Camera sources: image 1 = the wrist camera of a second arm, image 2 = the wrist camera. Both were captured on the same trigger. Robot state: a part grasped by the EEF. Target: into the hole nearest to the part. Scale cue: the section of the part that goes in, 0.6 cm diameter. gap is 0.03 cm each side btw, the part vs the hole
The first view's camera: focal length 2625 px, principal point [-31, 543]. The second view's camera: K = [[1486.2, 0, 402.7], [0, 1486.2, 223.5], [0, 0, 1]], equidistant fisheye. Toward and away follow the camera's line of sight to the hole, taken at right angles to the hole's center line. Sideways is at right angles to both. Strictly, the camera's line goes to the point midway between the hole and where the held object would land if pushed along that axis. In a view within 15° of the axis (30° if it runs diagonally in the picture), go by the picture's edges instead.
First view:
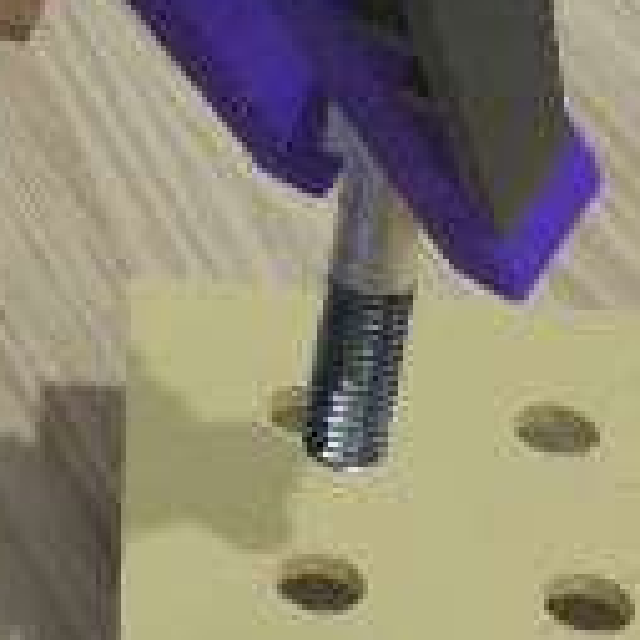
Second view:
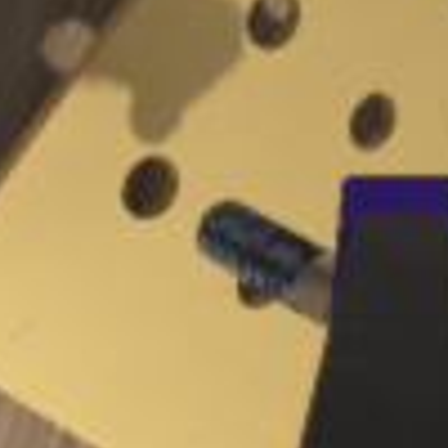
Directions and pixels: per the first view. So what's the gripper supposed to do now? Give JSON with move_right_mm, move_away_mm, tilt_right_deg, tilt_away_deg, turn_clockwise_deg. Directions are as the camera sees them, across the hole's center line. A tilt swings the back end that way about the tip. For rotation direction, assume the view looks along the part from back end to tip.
{"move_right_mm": 0.0, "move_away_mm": 0.1, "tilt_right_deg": 0, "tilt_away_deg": 0, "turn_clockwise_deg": 0}
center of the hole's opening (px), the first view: [319, 582]
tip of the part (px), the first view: [343, 448]
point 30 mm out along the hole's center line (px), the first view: [382, 214]
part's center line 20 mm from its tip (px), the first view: [386, 191]
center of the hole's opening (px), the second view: [150, 187]
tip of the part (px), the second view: [221, 229]
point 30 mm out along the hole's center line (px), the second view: [353, 302]
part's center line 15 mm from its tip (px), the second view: [327, 289]
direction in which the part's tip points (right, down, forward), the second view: [-0.66, -0.32, 0.68]
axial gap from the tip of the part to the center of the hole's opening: 11.8 mm
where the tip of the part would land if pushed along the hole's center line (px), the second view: [150, 189]
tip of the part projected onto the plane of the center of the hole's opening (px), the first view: [320, 583]
